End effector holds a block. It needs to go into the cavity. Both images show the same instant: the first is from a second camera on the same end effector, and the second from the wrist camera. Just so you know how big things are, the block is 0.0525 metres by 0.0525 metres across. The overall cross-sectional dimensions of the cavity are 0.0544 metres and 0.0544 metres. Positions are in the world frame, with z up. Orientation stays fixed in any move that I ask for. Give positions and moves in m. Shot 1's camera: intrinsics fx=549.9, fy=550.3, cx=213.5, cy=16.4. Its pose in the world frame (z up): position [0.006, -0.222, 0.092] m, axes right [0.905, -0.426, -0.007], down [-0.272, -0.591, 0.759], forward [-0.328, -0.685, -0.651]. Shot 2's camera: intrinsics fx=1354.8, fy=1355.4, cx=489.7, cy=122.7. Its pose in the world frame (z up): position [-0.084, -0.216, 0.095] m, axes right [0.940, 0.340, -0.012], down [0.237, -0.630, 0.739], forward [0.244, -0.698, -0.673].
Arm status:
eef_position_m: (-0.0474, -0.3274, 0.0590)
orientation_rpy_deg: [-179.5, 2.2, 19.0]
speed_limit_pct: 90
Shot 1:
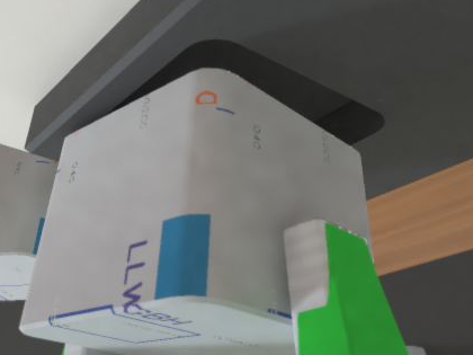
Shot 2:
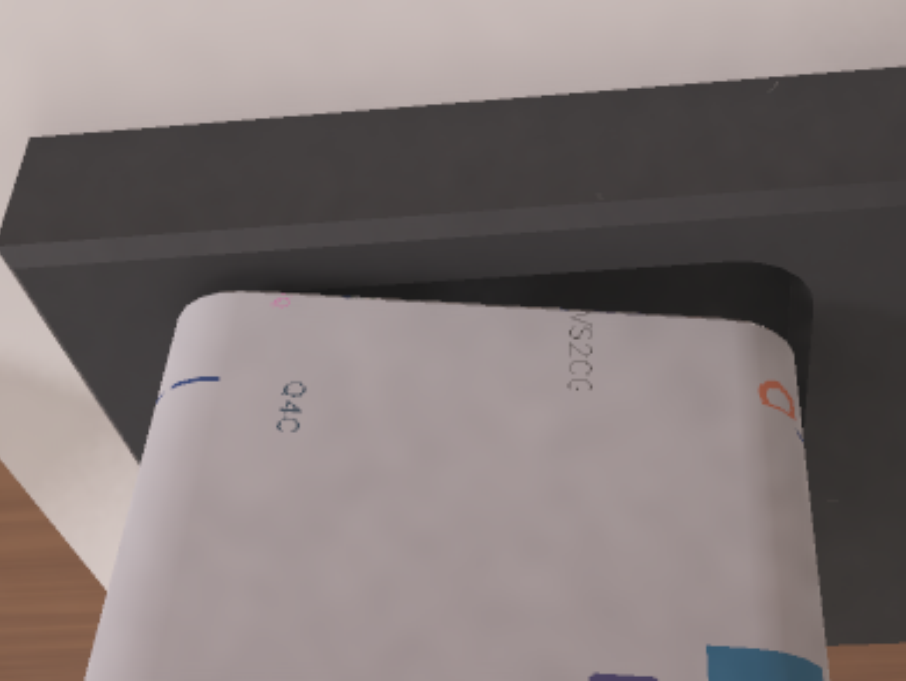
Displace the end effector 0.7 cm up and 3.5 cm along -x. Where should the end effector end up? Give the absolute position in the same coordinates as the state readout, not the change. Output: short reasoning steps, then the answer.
Now at (-0.0474, -0.3274, 0.0590)
Move by (-0.0350, 0.0000, 0.0070)
x: -0.0474 - 0.0350 = -0.0824
y: -0.3274 + 0.0000 = -0.3274
z: 0.0590 + 0.0070 = 0.0660
So: (-0.0824, -0.3274, 0.0660)
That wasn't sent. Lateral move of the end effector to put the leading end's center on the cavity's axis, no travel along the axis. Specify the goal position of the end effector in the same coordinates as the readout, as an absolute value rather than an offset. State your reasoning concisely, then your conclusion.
Now at (-0.0474, -0.3274, 0.0590)
Move by (0.0049, -0.0006, 0.0000)
x: -0.0474 + 0.0049 = -0.0425
y: -0.3274 - 0.0006 = -0.3280
z: 0.0590 + 0.0000 = 0.0590
So: (-0.0425, -0.3280, 0.0590)
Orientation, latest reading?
[-179.5, 2.2, 19.0]
